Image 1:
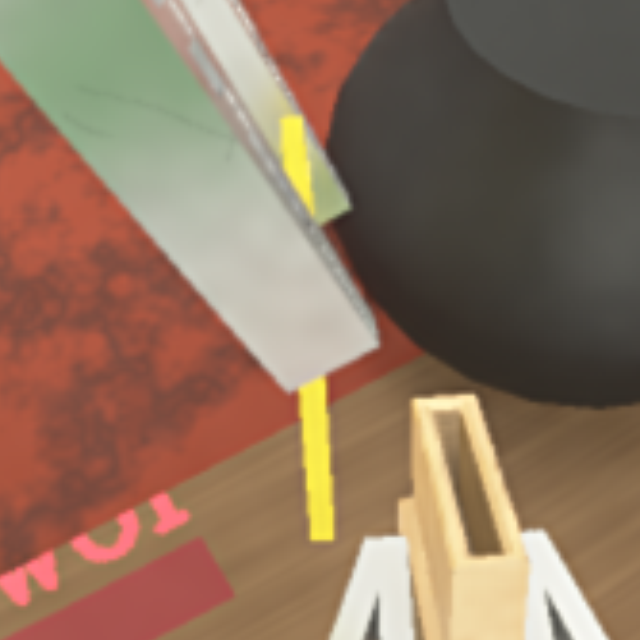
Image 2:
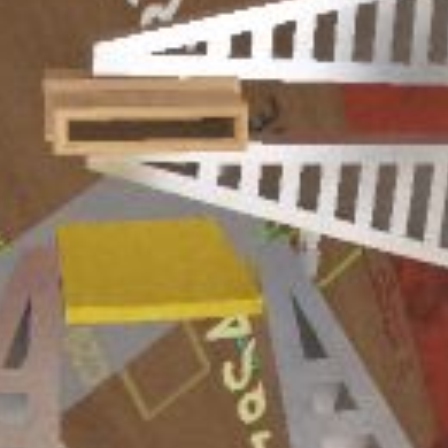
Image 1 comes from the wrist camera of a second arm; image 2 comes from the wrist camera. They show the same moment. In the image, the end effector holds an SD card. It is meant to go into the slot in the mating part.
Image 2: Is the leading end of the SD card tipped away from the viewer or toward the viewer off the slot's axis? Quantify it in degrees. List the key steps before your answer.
If it were straight, the SD card would be seen about 19° from end-on
It's seen about 20° from end-on
Its tail end leans 20 - 19 = 1° away from the viewer, so its leading end points toward the viewer
Final answer: 1° toward
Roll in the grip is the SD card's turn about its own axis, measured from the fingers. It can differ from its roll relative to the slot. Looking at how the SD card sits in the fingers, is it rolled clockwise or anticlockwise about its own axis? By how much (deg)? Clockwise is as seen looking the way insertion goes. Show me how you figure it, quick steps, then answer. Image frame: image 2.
Across its leading end, its midline runs from [54, 229] to [212, 223]
Square in the fingers, that would run from [54, 229] to [212, 223]
So it's rolled about 0°
Final answer: 0°
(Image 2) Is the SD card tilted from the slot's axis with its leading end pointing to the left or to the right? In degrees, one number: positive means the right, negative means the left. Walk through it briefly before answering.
Leading end at [134, 227]
30 mm back along its center line: [163, 306]
If it were straight, that would be at [154, 305]
The difference has a component of 9.2 px to the right
At about 8.29 px/mm, that's 9.2 / 8.29 = 1.1 mm
Its tail end leans asin(1.1 / 30) = 2° that way, so its leading end points to the left
Final answer: -2
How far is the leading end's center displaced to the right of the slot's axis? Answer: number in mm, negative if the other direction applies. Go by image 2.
-7.0
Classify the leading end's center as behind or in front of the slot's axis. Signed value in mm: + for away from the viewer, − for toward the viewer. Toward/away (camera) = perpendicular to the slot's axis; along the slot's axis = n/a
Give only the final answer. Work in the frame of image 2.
13.2
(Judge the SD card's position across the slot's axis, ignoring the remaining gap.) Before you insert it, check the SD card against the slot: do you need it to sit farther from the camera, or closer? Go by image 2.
Closer
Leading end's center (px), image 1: [316, 462]
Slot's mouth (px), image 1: [465, 470]
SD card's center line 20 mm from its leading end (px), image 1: [303, 286]
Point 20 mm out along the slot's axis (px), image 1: [468, 289]
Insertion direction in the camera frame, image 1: [0.05, 0.88, 0.47]
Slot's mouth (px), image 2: [151, 130]
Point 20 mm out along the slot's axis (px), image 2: [167, 166]
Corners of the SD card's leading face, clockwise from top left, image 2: [54, 222], [213, 217], [212, 230], [54, 236]
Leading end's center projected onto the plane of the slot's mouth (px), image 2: [134, 225]
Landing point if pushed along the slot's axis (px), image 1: [316, 467]
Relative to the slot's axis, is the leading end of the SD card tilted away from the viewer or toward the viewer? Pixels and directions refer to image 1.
Away
